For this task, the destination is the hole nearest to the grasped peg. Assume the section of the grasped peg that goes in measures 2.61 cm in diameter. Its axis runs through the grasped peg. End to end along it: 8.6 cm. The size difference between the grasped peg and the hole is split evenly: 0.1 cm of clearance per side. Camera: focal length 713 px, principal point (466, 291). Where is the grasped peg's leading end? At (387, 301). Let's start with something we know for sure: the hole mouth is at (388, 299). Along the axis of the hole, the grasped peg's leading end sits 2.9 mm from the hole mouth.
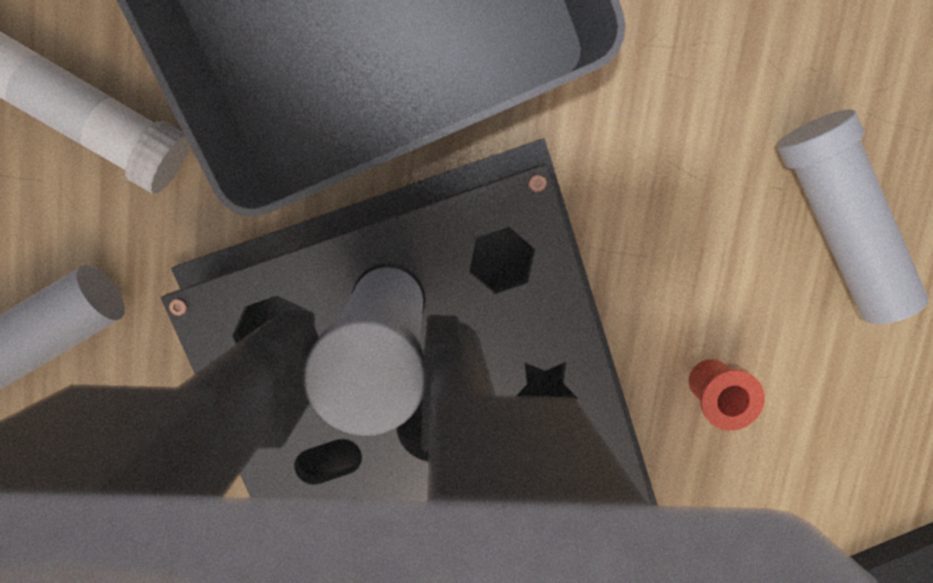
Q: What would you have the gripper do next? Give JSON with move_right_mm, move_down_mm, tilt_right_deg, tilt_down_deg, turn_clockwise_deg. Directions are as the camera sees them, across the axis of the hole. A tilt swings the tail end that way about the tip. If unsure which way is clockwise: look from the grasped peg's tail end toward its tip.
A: {"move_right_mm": 0.0, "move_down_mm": -0.2, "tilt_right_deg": 0, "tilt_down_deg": 0, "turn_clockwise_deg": 0}
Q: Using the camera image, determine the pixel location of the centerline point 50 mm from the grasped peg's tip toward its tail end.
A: (376, 339)
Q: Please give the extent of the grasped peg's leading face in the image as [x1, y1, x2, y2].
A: [353, 267, 422, 335]
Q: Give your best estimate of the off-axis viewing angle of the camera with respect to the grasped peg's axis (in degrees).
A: 14 degrees
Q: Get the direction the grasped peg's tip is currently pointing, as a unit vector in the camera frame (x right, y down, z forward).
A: [-0.04, -0.22, 0.98]
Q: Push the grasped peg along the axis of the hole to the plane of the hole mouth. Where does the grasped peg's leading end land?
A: (388, 300)
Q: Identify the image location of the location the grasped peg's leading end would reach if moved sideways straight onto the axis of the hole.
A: (388, 301)
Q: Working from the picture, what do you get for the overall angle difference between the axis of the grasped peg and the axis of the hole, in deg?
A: 0 degrees
